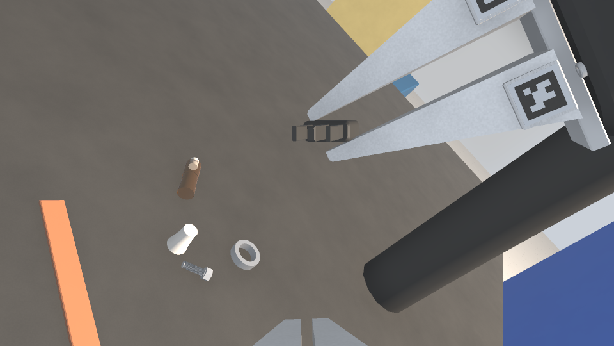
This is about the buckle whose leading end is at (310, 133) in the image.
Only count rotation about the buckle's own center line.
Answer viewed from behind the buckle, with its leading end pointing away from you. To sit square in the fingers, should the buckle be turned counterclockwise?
No
